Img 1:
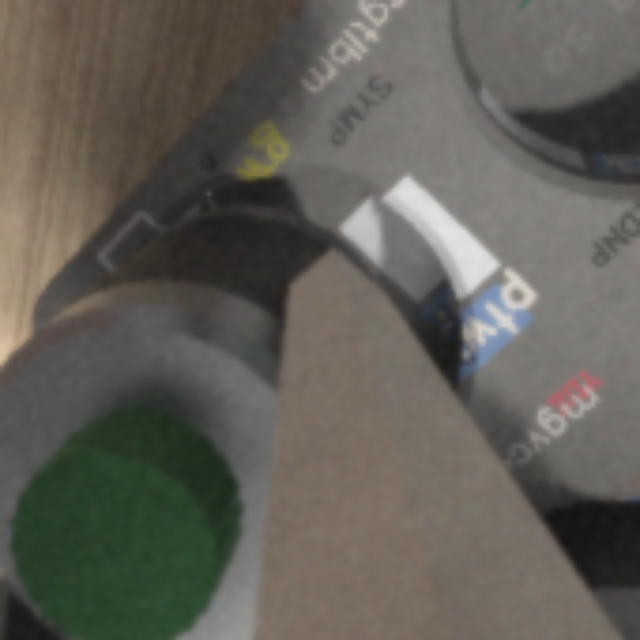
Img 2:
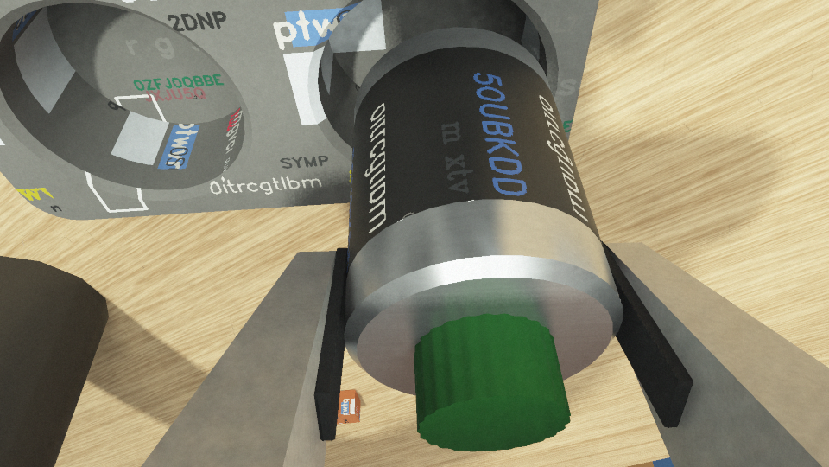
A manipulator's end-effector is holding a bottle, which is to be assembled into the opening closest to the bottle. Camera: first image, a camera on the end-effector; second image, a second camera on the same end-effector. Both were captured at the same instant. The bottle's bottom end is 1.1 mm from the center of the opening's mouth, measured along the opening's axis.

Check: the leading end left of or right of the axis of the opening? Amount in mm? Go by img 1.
5.6 mm left
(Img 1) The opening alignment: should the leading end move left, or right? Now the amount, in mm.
5.6 mm right
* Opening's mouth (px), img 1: (290, 342)
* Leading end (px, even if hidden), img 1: (252, 343)
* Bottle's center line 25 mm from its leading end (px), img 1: (215, 398)
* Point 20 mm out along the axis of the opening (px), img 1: (265, 385)
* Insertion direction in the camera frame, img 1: [0.27, -0.23, 0.93]
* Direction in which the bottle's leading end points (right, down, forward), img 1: [0.27, -0.23, 0.93]
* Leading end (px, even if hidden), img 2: (451, 112)
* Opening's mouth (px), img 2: (433, 96)
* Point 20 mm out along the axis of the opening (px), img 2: (439, 158)
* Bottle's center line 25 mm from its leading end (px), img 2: (462, 192)
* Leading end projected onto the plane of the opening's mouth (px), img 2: (451, 109)
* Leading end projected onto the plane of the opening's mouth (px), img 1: (254, 341)
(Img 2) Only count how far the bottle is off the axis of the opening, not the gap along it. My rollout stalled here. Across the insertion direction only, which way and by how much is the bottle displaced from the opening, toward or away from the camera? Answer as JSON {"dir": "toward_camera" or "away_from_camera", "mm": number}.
{"dir": "away_from_camera", "mm": 4.2}
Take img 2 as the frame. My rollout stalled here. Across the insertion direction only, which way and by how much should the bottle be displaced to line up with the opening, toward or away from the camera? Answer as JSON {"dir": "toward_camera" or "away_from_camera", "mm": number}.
{"dir": "toward_camera", "mm": 4.2}
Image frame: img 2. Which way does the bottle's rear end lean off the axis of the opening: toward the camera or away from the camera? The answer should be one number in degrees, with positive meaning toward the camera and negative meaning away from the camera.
0.0
